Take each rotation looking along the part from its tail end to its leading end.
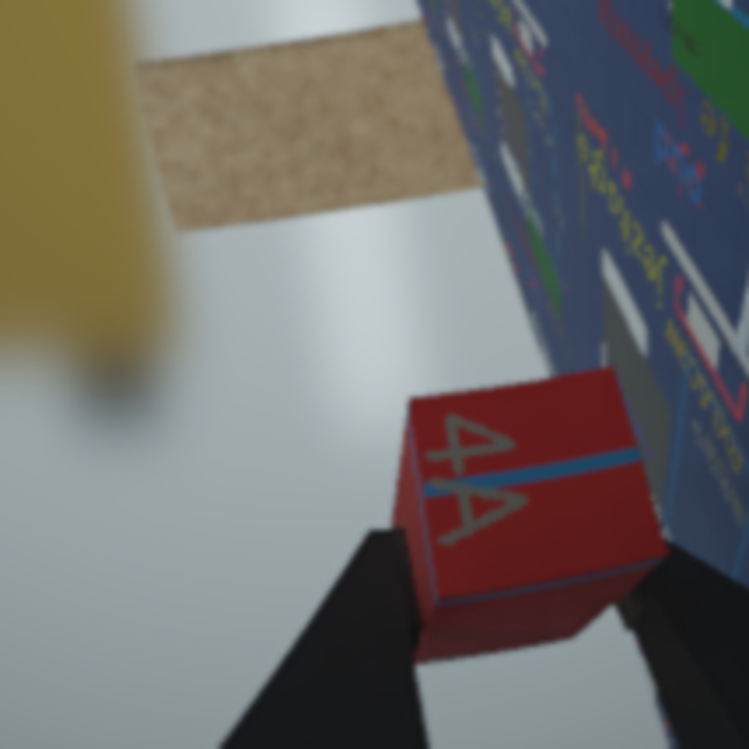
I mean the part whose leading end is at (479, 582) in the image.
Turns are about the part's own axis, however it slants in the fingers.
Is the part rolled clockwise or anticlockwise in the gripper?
anticlockwise
